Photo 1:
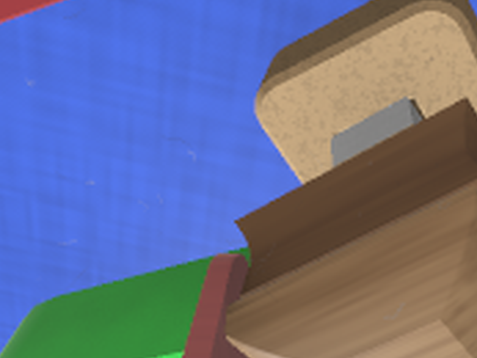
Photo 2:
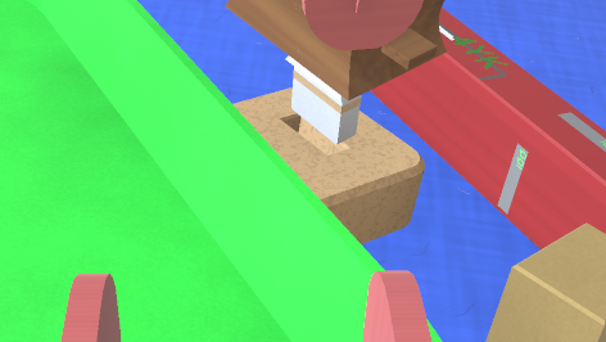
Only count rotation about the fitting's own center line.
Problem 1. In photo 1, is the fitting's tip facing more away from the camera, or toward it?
away

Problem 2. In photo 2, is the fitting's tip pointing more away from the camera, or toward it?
away

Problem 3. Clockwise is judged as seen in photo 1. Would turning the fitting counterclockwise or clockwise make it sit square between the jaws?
clockwise
